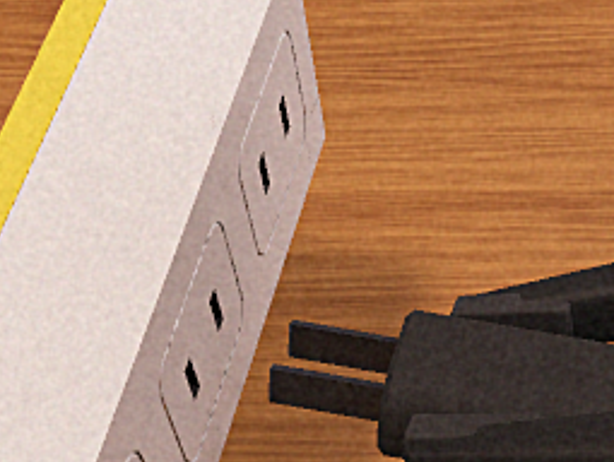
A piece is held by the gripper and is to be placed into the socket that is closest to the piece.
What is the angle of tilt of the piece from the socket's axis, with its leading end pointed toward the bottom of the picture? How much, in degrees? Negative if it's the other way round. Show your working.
Leading end at (279, 359)
30 mm back along its center line: (468, 393)
If it were straight, that would be at (468, 386)
The difference has a component of 7.0 px toward the bottom of the picture
At about 6.46 px/mm, that's 7.0 / 6.46 = 1.1 mm
Its back end leans asin(1.1 / 30) = 2° that way, so its leading end points toward the top of the picture
=> -2

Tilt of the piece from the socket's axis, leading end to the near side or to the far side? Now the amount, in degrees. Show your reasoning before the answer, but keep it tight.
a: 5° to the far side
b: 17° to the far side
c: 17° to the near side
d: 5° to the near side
If it were straight, the piece would be seen about 75° from end-on
It's seen about 80° from end-on
Its back end leans 80 - 75 = 5° to the far side, so its leading end points to the near side
=> d

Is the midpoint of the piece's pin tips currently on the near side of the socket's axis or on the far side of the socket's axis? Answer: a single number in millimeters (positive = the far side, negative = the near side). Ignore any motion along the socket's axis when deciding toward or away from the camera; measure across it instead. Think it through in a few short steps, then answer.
Leading end at (279, 359), socket at (204, 344)
Gap along the axis ≈ 7.8 mm
Pushed straight in, it lands at (231, 353)
Its miss has a component of 27.3 px to the far side
Scale that way ≈ 2.03 px/mm
Offset = 27.3 / 2.03 = 13.4 mm
=> 13.4

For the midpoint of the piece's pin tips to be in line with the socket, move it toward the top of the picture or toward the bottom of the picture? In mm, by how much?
0.8 mm up

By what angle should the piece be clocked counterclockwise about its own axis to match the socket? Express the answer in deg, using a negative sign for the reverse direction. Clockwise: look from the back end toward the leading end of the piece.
21
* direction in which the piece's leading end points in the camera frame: [-0.98, -0.17, 0.01]
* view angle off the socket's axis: 72°
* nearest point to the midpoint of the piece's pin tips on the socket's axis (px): (256, 351)
